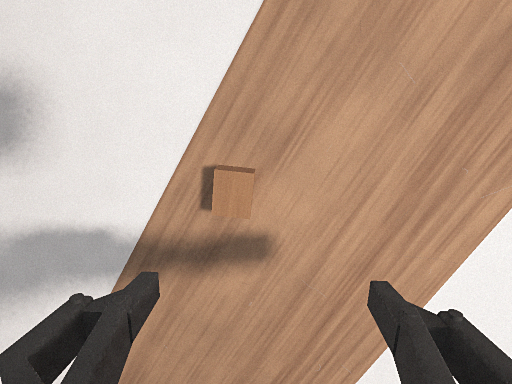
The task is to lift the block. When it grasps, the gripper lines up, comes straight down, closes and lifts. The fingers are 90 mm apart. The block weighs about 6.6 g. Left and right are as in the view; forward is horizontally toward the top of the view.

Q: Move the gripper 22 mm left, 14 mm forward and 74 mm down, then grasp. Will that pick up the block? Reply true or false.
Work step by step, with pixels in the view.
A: Open fingertips: [164, 202] and [300, 206]
Their height above the table: 3 mm
Way in: clear.
The fingers overlap it by 13 mm from their tips.
Width at the pads: 24 mm
Once gripped, the pads press on it head-on.
Weight: about 6.6 g
Center of mass: [233, 191], 11 mm horizontally from the middle of where it's gripped
The pads can hold that.
Answer: true

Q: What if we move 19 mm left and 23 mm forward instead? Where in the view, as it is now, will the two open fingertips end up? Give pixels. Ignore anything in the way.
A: [109, 235] and [327, 243]

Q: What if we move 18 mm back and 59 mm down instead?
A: [194, 257] and [335, 262]

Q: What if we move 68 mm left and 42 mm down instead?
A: [69, 240] and [223, 246]

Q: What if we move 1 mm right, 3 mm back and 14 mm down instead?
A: [171, 274] and [360, 282]
